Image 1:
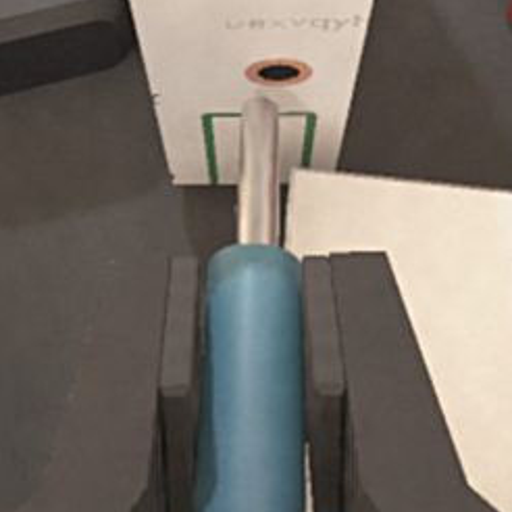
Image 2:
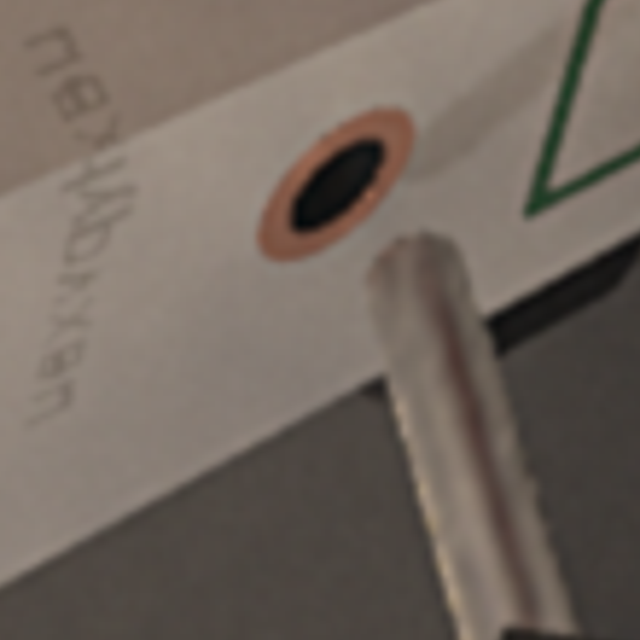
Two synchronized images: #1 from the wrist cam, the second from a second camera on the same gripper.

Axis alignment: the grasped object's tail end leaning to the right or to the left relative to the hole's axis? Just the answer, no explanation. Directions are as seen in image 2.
Left
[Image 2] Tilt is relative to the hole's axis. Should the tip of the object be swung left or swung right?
It should be swung left.
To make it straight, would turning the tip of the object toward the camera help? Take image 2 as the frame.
Yes
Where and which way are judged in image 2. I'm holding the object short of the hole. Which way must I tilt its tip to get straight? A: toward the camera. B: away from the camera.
A
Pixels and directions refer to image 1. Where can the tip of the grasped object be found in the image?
[260, 105]
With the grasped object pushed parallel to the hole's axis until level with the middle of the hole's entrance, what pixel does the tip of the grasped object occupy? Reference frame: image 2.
[370, 199]
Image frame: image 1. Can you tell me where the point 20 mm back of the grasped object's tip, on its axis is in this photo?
[255, 289]
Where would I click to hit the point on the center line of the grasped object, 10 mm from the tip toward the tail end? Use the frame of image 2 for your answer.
[488, 521]
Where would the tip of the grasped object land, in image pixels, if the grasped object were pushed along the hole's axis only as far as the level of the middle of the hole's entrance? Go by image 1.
[259, 80]
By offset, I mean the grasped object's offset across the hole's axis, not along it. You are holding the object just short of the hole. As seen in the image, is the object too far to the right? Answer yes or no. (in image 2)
Yes
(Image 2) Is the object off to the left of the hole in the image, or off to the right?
It's off to the right.
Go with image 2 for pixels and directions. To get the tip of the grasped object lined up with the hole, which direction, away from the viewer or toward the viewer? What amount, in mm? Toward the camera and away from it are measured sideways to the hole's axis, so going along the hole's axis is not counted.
2.8 mm toward
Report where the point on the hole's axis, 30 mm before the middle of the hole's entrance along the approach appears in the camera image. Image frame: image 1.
[290, 398]
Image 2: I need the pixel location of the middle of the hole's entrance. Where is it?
[337, 184]
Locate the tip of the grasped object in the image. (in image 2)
[407, 256]
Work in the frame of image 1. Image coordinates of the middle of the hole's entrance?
[278, 72]
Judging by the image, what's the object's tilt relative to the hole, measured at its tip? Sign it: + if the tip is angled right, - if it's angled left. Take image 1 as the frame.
2°
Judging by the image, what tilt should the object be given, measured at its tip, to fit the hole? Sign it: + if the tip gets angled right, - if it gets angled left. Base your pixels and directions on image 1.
-2°
